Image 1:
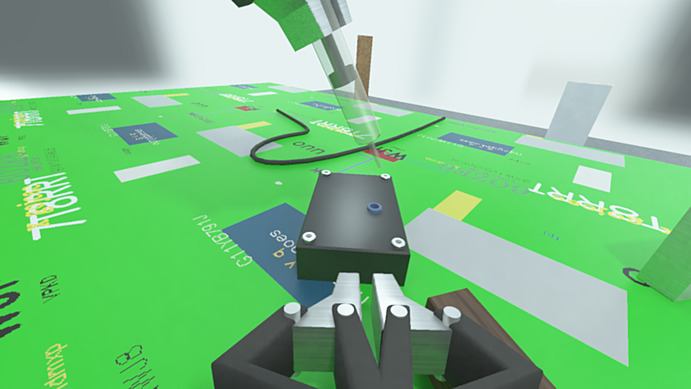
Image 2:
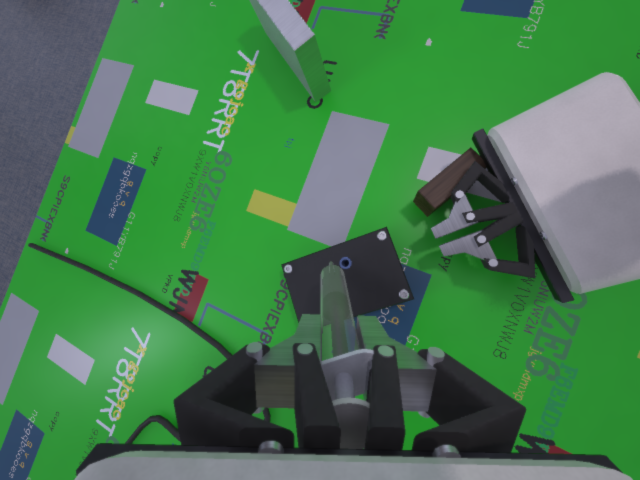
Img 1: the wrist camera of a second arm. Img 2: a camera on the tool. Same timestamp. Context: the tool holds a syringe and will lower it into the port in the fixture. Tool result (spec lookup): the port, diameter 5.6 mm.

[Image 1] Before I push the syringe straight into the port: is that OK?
Not yet. Swing the syringe's back end 26° right and 8° away from the camera, pivoting on its tip. Shift the syringe 0.0007 m left and 0.0060 m towards the camera. Then guide it straight in.
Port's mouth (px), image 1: (374, 206)
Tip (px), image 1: (380, 166)
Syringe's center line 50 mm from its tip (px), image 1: (344, 79)
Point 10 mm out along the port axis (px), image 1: (376, 191)
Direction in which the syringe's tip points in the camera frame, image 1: [0.41, 0.77, 0.49]
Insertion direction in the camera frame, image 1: [-0.04, 0.87, 0.48]
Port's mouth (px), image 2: (345, 263)
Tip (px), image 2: (331, 263)
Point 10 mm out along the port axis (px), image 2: (343, 262)
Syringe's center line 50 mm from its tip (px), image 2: (335, 305)
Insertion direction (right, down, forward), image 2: [0.24, 0.10, 0.97]
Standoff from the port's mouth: 0.0226 m
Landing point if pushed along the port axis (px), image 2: (337, 263)
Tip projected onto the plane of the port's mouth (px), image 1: (376, 201)

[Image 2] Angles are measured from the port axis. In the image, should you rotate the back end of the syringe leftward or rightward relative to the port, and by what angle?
Leftward, 13°

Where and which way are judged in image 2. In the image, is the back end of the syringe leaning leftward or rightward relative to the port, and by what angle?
Rightward, 13°
